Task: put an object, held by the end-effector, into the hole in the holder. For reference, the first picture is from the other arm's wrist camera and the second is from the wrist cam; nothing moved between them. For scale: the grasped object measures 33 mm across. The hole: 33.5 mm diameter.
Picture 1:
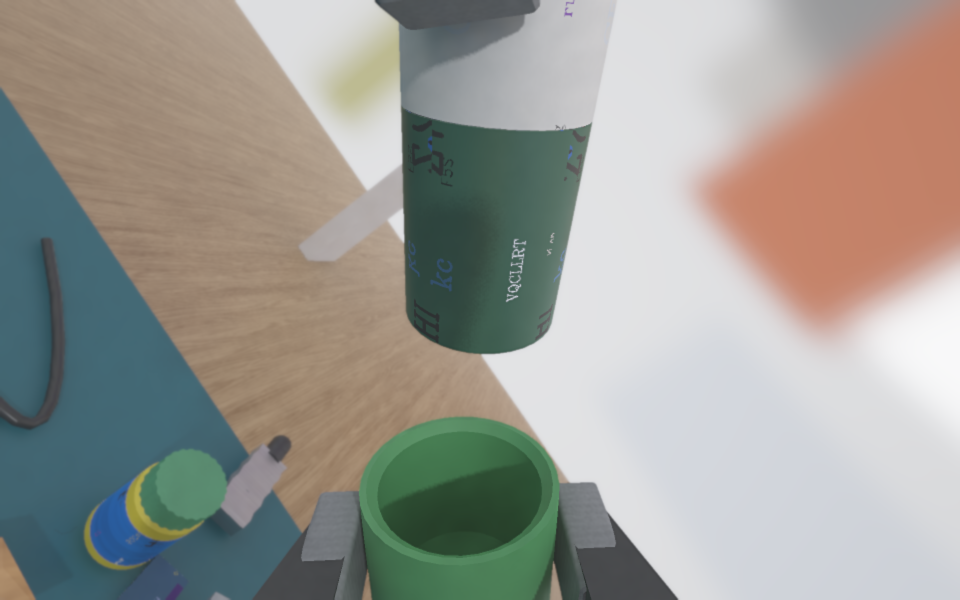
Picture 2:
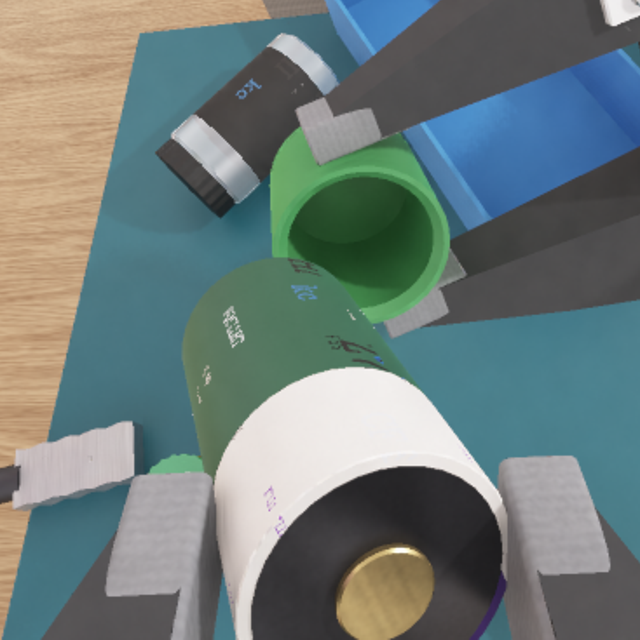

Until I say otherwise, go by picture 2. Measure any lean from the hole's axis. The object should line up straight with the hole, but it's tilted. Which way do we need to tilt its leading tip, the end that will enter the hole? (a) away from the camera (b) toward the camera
b
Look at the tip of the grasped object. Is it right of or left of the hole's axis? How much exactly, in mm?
Left, 20.8 mm
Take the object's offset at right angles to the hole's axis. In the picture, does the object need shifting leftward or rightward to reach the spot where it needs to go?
It needs shifting rightward.
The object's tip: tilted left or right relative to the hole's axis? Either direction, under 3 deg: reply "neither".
Left
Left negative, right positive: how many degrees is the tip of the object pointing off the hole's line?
-12°
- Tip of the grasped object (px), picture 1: (479, 308)
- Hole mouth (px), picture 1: (460, 475)
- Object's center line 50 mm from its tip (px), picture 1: (501, 55)
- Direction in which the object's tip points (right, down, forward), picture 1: [-0.07, 0.84, 0.54]
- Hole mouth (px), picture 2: (362, 248)
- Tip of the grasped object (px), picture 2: (272, 340)
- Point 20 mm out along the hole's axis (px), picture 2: (375, 296)
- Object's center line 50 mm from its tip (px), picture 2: (353, 521)
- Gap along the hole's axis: 28.7 mm
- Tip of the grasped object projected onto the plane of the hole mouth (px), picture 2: (269, 263)
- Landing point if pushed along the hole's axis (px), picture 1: (479, 415)
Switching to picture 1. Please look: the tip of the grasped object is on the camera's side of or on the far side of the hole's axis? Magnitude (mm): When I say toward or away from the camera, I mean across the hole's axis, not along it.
Far side, 20.4 mm
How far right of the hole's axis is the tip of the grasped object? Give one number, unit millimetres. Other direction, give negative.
4.3
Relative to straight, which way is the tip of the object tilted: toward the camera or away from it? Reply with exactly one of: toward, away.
away
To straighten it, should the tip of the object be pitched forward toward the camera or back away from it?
The tip should be pitched forward toward the camera.
